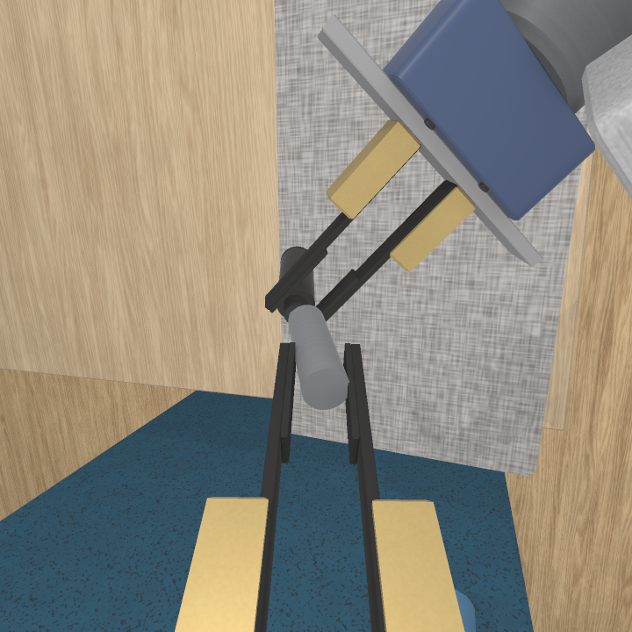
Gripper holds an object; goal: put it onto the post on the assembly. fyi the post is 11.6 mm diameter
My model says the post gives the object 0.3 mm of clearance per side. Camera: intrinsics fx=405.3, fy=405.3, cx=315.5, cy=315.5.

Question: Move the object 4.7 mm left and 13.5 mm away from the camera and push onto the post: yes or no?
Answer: No. Swing the object's rear end 6.6° left and 8.4° away from the camera, pivoting on its leading end. Then make that move, and push it straight on.

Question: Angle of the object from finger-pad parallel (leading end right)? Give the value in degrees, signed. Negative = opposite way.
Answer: -8.6
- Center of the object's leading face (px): (306, 321)
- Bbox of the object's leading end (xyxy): [288, 304, 323, 337]
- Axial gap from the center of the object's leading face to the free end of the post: 18.9 mm
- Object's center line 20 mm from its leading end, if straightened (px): (306, 352)
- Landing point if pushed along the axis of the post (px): (305, 297)
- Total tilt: 10.7°
